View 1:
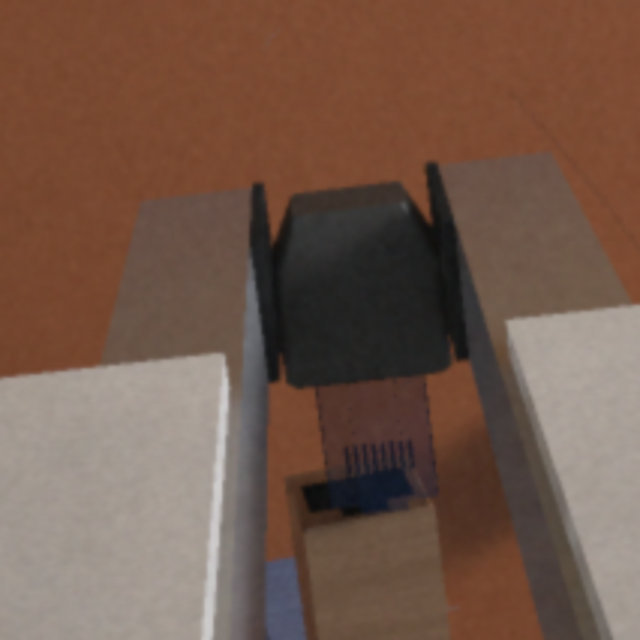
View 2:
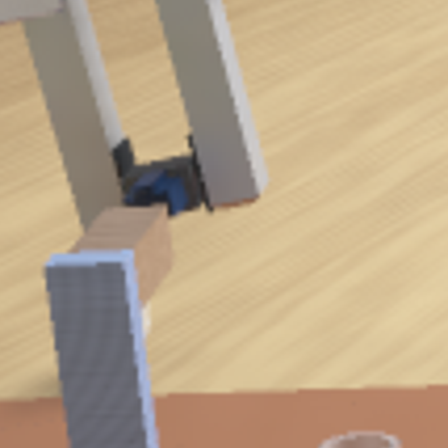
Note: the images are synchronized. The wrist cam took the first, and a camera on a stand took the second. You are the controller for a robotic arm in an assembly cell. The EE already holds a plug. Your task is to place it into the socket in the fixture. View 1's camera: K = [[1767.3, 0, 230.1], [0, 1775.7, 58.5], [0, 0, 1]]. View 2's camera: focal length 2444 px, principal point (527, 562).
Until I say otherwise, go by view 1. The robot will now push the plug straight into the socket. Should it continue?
Not yet. Roll the plug 9 degrees counterclockwise, as seen from its rear end. Shift the plug 2.9 mm left and 5.2 mm to the far side. Then guide it straight in.
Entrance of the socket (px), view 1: (356, 490)
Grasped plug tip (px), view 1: (383, 490)
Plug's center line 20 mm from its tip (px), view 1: (361, 317)
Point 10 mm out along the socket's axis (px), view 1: (346, 407)
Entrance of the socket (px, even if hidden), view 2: (140, 236)
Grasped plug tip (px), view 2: (148, 209)
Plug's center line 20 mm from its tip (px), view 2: (165, 188)
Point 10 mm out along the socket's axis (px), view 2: (149, 225)
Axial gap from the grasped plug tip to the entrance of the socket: 2.3 mm
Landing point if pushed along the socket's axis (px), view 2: (146, 211)
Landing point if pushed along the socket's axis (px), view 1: (385, 509)

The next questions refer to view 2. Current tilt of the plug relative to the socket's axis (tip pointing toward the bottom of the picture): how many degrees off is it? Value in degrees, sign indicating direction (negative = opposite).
0

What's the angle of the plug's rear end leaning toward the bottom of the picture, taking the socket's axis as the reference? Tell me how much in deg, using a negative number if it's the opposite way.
0

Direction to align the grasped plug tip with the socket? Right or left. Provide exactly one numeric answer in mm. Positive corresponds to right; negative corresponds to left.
-1.7

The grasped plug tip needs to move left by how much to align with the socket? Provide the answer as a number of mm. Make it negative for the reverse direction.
1.7
